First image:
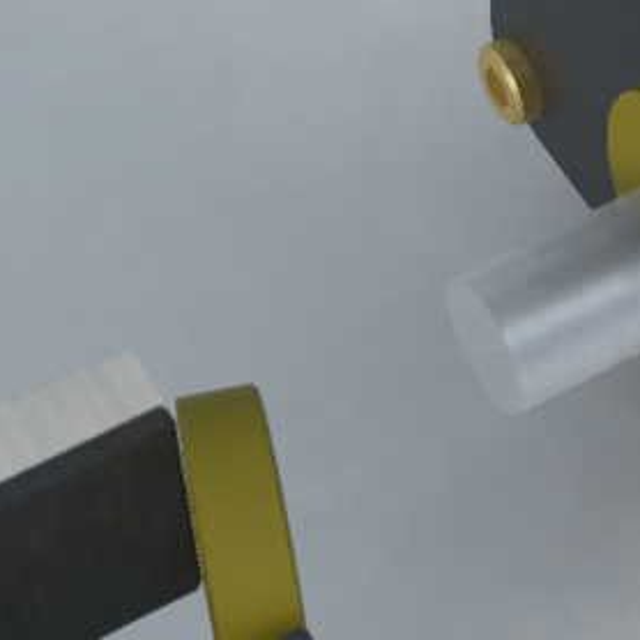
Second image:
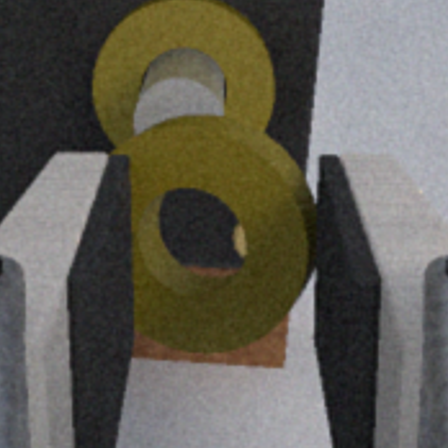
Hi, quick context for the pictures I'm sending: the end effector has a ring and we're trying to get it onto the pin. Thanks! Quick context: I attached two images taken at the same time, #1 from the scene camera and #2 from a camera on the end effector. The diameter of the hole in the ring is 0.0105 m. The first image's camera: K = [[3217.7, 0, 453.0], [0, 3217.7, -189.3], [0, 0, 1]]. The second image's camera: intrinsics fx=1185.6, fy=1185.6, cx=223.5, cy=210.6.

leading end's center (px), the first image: [285, 554]
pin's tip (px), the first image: [483, 346]
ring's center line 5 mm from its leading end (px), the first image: [208, 569]
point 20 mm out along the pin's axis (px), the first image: [210, 481]
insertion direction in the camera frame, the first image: [0.87, -0.37, 0.34]
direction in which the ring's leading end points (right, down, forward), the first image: [0.98, -0.16, 0.14]
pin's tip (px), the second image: [178, 122]
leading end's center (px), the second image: [209, 225]
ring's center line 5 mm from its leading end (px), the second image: [192, 241]
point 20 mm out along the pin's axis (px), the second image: [171, 174]
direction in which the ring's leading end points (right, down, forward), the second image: [0.30, -0.28, 0.91]
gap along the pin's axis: 17 mm
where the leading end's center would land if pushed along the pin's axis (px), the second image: [211, 176]
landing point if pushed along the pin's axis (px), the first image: [513, 438]
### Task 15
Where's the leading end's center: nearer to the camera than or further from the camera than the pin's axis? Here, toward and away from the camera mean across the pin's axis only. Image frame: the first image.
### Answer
further
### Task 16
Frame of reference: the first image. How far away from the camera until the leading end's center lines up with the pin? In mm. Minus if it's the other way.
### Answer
-3
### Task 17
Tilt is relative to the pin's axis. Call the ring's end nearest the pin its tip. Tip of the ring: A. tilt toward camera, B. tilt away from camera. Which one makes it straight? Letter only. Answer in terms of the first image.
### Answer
B
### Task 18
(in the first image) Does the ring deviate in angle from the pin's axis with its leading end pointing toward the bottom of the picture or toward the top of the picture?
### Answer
down
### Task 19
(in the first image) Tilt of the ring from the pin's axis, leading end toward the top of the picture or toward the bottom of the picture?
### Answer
down
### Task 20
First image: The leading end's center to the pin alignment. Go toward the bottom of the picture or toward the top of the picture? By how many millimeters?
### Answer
up, 6 mm
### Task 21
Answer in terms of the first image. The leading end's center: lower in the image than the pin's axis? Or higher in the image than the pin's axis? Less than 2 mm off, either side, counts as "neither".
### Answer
lower
